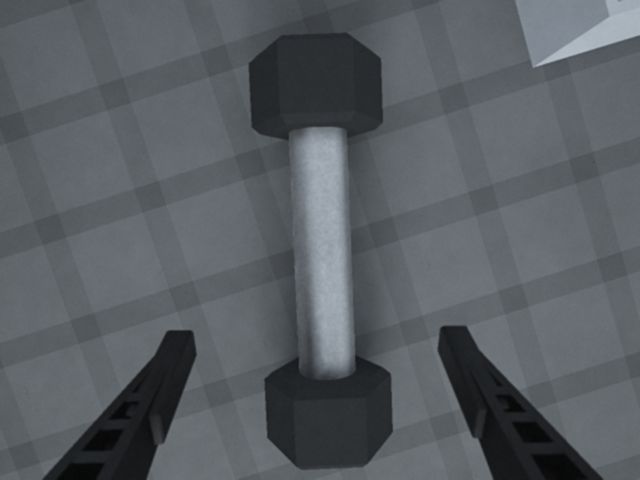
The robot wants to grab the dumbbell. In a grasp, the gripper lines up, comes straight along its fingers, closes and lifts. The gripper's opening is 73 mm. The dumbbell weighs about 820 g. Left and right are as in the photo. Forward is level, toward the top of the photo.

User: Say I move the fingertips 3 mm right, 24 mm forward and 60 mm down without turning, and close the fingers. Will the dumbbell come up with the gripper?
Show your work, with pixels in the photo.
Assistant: Open fingertips: (237, 247) and (407, 244)
Their height above the table: 19 mm
Way in: clear.
The fingers overlap it by 19 mm from their tips.
Width at the pads: 23 mm
Once gripped, the pads press on it head-on.
Weight: about 820 g
Center of mass: (322, 252)
The pads can hold that.
Answer: Yes
